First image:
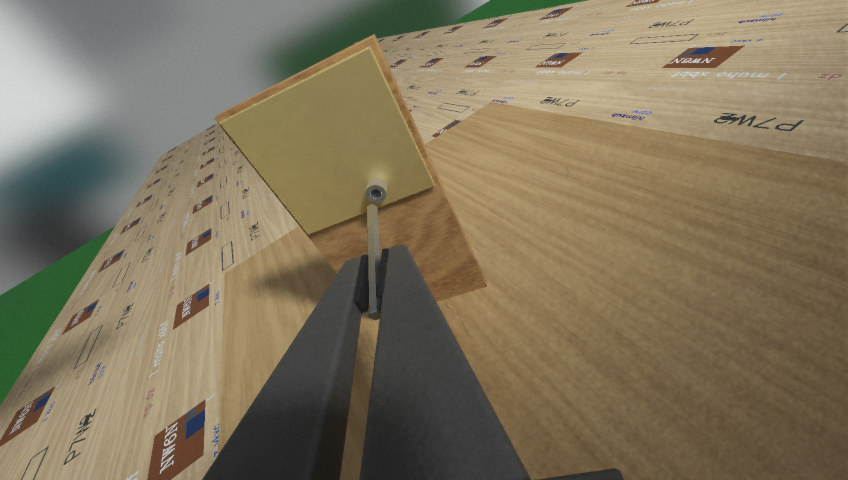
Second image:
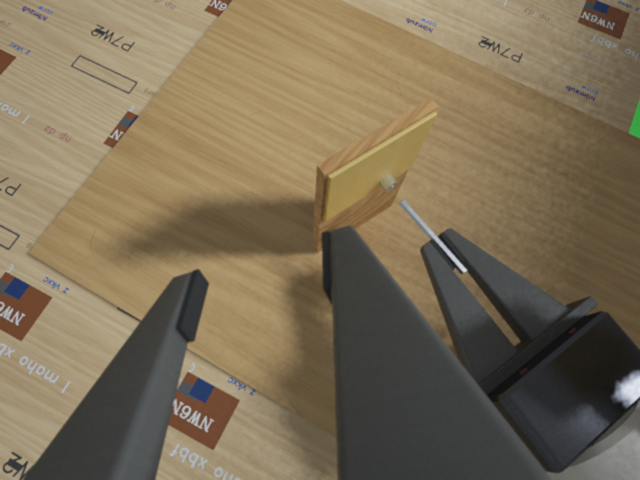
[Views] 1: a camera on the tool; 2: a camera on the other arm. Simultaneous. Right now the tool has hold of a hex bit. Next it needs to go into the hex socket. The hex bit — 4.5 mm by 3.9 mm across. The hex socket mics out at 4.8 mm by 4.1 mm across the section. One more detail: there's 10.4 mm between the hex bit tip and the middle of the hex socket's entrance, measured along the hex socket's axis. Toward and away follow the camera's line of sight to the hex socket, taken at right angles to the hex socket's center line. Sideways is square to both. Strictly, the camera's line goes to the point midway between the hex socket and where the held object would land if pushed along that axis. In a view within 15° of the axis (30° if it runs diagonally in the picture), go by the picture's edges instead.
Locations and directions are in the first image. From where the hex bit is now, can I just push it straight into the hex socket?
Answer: No. Swing the hex bit's rear end 7° left, pivoting on its tip. Twist it 3° counterclockwise, as seen from its rear end. Move the hex bit 0.6 mm right. Then guide it straight in.

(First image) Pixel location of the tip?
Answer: (372, 208)

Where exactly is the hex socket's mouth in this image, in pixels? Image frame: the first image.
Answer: (375, 194)

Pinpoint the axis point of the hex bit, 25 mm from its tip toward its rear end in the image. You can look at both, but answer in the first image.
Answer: (373, 249)

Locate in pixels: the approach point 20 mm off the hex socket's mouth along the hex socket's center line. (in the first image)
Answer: (371, 221)

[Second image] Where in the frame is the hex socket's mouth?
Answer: (391, 187)

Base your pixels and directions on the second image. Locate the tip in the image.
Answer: (401, 201)

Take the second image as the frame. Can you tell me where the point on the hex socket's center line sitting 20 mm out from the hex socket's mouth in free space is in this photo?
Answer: (411, 213)

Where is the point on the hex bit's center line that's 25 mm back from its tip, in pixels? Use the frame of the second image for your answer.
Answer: (429, 233)

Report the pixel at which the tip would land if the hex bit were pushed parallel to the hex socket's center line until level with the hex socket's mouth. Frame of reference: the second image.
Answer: (390, 187)

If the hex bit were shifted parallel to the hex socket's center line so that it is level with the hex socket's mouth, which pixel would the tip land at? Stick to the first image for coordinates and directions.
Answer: (374, 194)

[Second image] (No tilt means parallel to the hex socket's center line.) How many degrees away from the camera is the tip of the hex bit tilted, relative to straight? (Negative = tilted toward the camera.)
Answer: -6°

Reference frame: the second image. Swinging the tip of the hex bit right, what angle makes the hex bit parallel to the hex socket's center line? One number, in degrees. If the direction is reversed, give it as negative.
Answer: 4

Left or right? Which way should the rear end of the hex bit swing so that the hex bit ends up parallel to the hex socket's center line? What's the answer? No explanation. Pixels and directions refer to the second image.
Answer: Left
